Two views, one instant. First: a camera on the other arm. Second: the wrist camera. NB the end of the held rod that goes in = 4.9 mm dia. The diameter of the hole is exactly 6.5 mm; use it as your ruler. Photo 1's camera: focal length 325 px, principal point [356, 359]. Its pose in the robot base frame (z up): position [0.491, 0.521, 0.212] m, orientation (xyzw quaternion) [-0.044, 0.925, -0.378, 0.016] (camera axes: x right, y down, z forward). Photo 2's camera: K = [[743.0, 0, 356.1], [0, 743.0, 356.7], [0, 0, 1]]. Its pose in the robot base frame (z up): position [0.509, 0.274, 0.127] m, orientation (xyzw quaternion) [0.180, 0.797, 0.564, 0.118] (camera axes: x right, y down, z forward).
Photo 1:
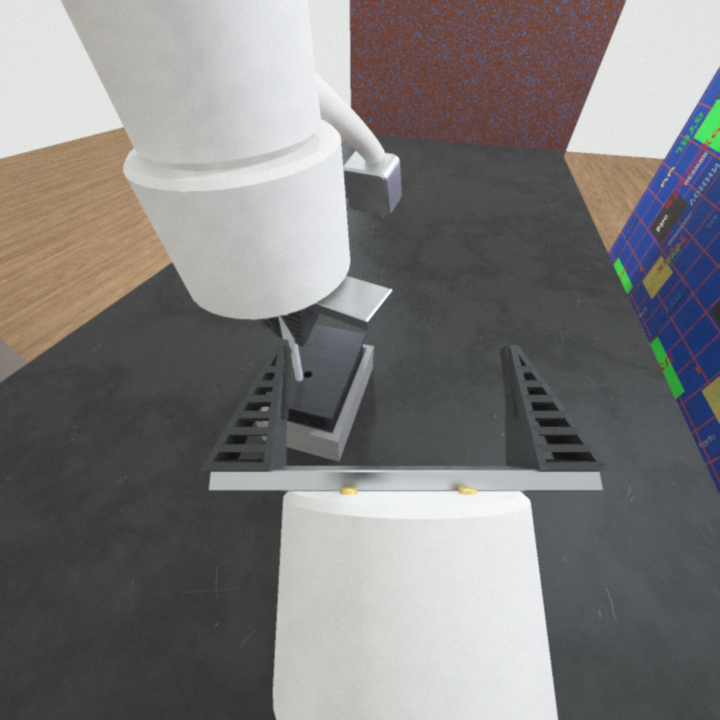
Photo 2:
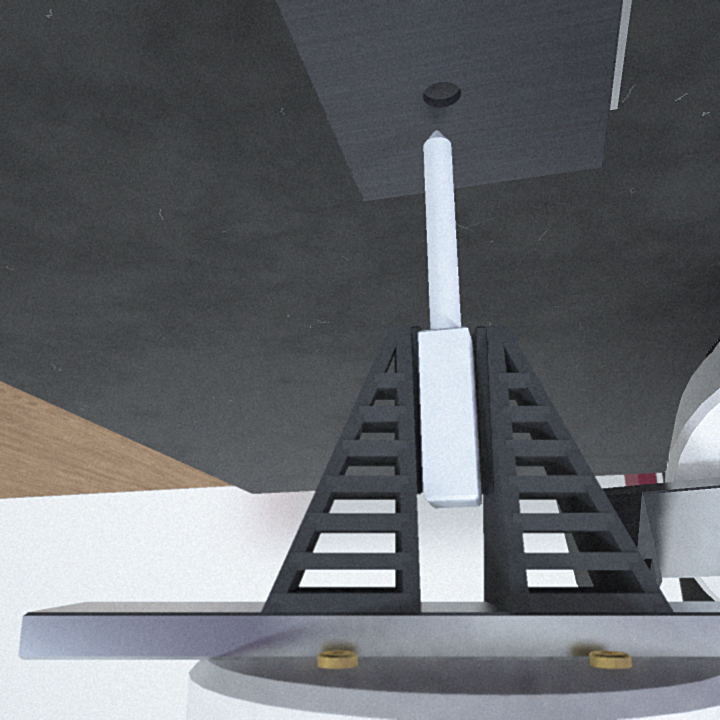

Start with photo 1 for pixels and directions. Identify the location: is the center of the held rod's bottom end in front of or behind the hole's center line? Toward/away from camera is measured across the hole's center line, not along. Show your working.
Photo 1: tip at [300, 381], hole at [307, 374]
Photo 2: tip at [436, 132], hole at [441, 95]
Let g be the gap along the axis, d the offset away from photo 1's camera, and s the offset to the right in photo 1
s ≈ -6.0 mm
In photo 1 it looks -3.8 mm out along the axis: 0.67 g + 0.74 d + 0.01 s = -3.8
In photo 2 it looks 6.2 mm out along the axis: 0.78 g - 0.51 d - 0.36 s = 6.2
Solving: g = 1.2 mm, d = -6.1 mm
So: in front
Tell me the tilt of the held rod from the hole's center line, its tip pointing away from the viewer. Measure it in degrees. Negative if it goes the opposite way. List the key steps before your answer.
Tip at [300, 381]
30 mm back along its center line: [294, 348]
If it were straight, that would be at [294, 349]
The difference has a component of 0.8 px away from the viewer
At about 1.11 px/mm, that's 0.8 / 1.11 = 0.7 mm
Its rear end leans asin(0.7 / 30) = 1° that way, so its tip points toward the viewer
So: -1
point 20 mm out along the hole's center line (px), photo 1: [304, 353]
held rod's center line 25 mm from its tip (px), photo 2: [442, 256]
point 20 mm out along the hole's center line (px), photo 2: [448, 198]
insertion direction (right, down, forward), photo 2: [-0.02, -0.94, 0.34]
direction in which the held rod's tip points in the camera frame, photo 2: [0.00, -0.94, 0.35]
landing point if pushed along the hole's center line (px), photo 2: [436, 126]
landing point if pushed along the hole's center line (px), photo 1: [300, 382]
